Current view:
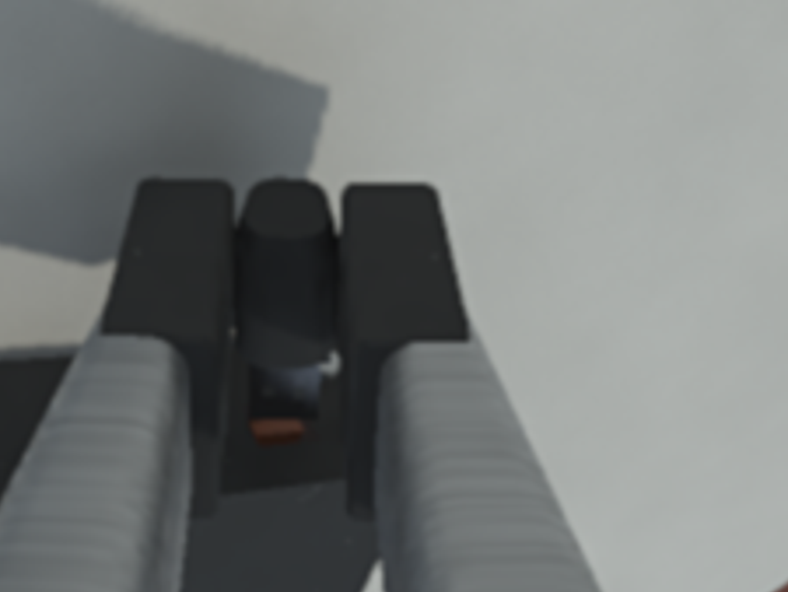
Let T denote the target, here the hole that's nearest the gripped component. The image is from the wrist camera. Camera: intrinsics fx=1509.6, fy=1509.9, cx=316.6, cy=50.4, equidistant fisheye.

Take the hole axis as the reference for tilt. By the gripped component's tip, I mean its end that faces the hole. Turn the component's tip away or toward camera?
toward

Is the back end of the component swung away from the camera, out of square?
No

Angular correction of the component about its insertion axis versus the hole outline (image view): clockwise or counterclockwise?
counterclockwise

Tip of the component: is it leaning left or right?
Right.
